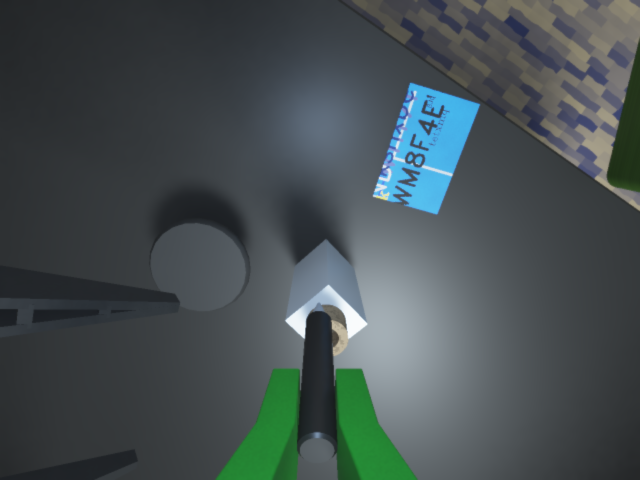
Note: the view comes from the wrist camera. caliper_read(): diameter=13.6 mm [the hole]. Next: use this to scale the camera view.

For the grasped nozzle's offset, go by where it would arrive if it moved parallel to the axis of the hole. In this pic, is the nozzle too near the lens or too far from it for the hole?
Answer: Too near
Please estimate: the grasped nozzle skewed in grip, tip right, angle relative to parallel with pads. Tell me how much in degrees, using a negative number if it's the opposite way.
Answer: 0
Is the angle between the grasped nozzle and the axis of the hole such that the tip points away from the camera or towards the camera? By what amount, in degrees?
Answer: Towards, 3°
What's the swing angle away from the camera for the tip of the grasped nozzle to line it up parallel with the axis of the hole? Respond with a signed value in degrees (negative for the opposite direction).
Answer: 3
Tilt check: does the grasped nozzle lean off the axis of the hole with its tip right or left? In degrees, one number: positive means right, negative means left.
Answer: 0
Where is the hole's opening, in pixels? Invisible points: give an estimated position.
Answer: (326, 338)
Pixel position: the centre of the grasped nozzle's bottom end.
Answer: (318, 304)
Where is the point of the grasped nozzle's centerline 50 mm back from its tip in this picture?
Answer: (318, 371)
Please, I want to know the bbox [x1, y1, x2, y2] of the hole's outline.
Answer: [314, 328, 338, 349]
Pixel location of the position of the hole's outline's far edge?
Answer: (327, 349)
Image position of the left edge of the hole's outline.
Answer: (314, 338)
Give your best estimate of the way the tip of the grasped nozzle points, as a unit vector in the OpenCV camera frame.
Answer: [0.00, -0.35, 0.94]
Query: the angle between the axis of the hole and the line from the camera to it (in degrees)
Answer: 33°
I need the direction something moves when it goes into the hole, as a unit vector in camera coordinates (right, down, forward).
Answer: [0.00, -0.31, 0.95]
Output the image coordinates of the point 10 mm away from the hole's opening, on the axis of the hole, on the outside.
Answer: (327, 349)
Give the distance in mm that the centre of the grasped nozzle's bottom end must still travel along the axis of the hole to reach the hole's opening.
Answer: 9.9 mm
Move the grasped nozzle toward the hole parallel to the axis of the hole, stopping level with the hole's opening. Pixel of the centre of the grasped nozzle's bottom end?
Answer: (318, 295)
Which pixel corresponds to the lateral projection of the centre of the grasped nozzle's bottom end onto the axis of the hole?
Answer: (327, 349)
